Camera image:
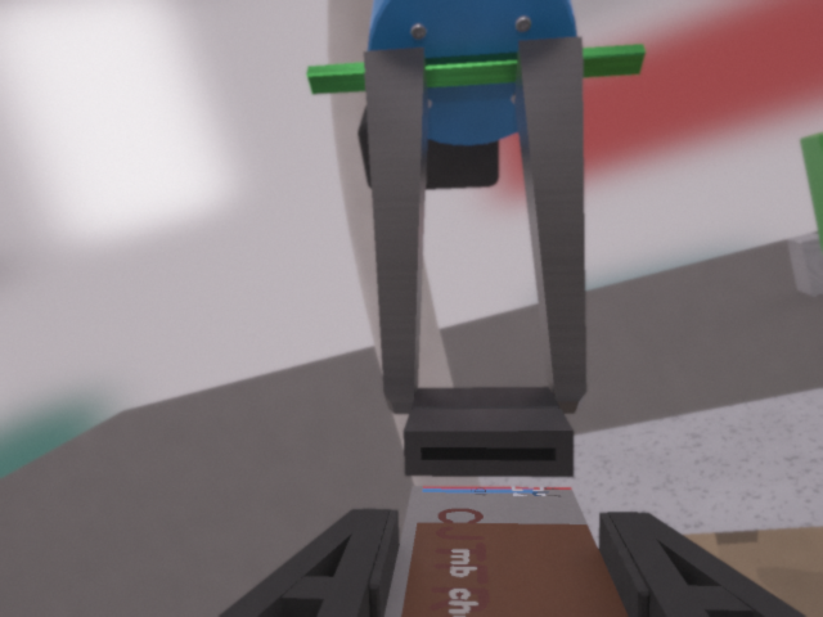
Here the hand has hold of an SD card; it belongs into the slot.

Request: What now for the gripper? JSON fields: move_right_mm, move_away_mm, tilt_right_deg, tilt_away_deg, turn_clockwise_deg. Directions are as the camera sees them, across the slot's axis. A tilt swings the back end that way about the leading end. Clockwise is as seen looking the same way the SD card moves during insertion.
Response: {"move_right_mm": 0.1, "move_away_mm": 0.0, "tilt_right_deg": 0, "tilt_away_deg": 0, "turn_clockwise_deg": 0}

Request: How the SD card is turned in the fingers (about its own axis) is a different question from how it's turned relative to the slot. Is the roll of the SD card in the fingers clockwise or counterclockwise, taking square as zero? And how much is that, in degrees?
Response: 0°

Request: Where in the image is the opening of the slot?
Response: x=487, y=454

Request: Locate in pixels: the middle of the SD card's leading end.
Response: x=490, y=492

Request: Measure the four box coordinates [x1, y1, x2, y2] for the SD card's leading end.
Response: [412, 485, 570, 499]

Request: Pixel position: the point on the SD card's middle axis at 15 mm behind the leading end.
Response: x=496, y=543

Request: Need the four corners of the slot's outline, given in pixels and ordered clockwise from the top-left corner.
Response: x=420, y=447, x=556, y=447, x=556, y=460, x=421, y=460

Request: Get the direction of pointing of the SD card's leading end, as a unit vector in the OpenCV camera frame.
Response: [0.09, -0.11, 0.99]

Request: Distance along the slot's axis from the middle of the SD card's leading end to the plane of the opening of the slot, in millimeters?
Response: 16.1 mm

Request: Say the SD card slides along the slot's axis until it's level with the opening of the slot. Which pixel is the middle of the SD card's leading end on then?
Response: x=486, y=454

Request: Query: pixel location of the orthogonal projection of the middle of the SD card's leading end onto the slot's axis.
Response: x=491, y=492
